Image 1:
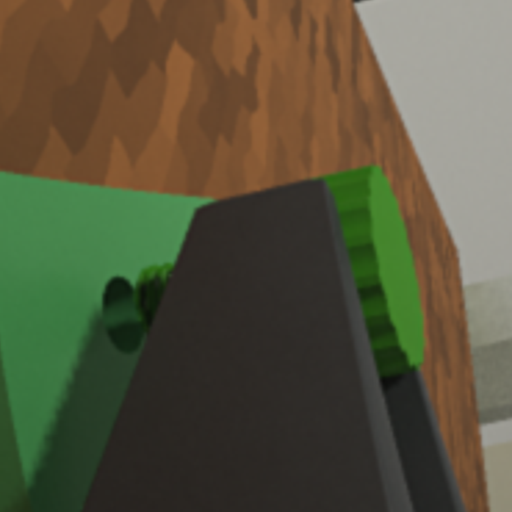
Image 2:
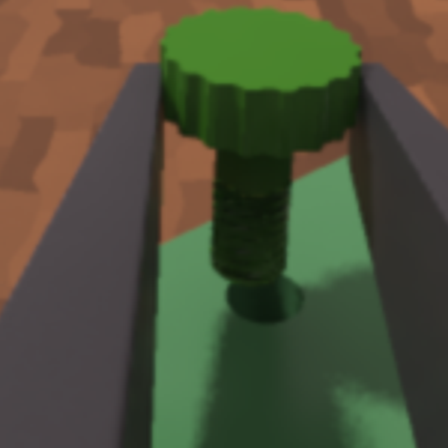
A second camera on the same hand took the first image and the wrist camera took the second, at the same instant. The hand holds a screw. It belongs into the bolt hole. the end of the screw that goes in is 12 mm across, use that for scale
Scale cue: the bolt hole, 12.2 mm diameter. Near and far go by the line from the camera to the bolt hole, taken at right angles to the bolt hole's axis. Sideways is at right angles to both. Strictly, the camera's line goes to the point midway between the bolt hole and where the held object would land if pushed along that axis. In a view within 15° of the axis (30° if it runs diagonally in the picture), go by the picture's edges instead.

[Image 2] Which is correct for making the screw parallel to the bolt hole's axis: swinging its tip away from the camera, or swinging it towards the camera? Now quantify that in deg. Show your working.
If it were straight, the screw would be seen about 53° from end-on
It's seen about 54° from end-on
Its back end leans 54 - 53 = 1° away from the camera, so its tip points towards the camera
=> away, 1°

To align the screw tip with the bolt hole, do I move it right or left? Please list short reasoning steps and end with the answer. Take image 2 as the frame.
Tip at [247, 262], bolt hole at [264, 296]
Gap along the axis ≈ 6.6 mm
Pushed straight in, it lands at [247, 299]
Its miss has a component of 17.4 px left
Scale that way ≈ 6.51 px/mm
Offset = 17.4 / 6.51 = 2.7 mm
=> right

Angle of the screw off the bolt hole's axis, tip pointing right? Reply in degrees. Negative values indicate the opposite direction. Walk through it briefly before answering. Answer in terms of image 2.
Tip at [247, 262]
30 mm back along its center line: [258, 81]
If it were straight, that would be at [250, 82]
The difference has a component of 7.6 px right
At about 6.95 px/mm, that's 7.6 / 6.95 = 1.1 mm
Its back end leans asin(1.1 / 30) = 2° that way, so its tip points left
=> -2
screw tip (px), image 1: [152, 305]
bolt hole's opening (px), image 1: [124, 314]
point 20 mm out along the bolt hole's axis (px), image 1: [246, 298]
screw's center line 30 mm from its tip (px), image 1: [356, 275]
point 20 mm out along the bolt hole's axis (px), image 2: [267, 181]
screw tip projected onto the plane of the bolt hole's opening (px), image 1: [113, 309]
